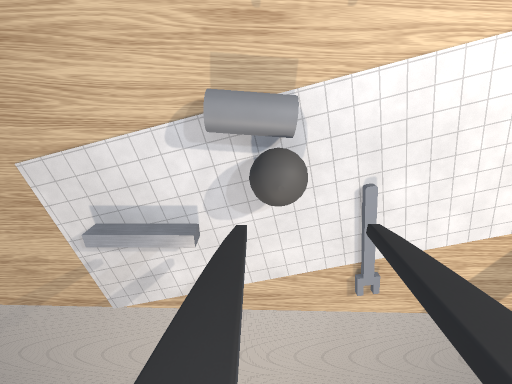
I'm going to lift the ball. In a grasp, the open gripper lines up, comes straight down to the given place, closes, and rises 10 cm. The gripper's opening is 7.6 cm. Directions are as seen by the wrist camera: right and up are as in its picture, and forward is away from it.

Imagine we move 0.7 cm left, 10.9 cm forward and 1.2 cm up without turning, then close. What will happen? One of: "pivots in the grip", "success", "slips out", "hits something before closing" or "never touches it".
slips out

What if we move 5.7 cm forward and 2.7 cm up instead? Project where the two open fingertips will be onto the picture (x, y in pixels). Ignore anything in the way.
[249, 188] and [335, 187]

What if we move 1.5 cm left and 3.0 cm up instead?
[222, 183] and [342, 182]

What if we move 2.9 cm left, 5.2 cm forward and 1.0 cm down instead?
[216, 231] and [304, 230]

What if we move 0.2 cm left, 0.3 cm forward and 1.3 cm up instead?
[244, 209] and [361, 208]

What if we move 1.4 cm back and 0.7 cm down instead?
[246, 245] and [378, 244]

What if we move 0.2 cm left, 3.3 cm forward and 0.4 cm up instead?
[246, 217] and [343, 216]

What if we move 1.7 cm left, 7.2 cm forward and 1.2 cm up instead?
[232, 204] and [312, 203]
